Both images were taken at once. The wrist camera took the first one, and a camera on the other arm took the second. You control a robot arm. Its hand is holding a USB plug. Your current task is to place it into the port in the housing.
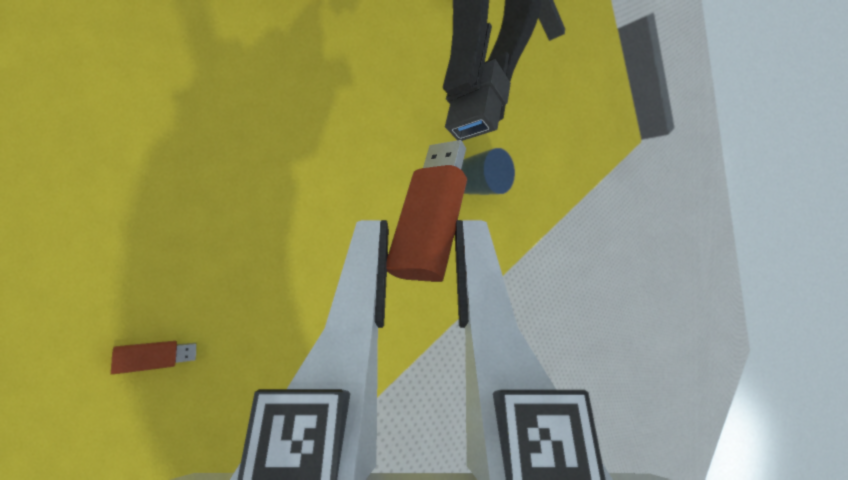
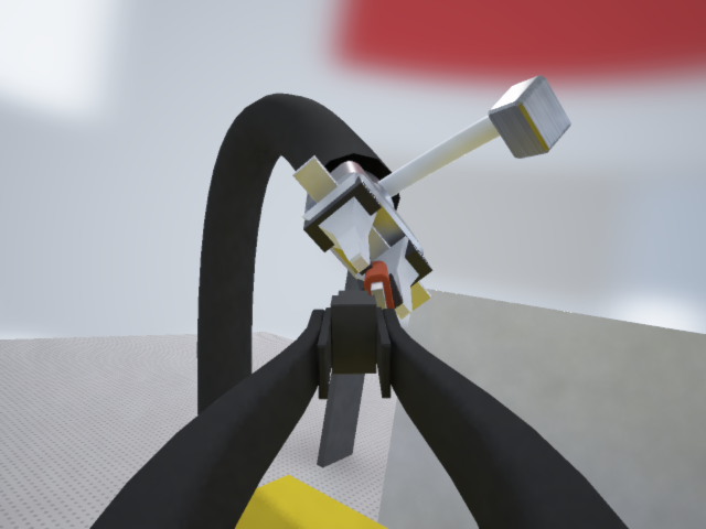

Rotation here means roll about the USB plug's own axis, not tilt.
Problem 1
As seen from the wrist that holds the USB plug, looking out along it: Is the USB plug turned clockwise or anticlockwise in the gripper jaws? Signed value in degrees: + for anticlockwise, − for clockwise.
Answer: 29.1

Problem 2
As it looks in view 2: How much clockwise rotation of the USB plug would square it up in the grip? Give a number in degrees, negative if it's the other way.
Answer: -29.1

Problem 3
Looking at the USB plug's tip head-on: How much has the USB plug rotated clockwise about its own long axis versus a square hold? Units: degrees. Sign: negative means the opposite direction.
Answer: 29.1

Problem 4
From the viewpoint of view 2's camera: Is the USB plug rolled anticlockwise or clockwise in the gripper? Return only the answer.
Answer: Clockwise
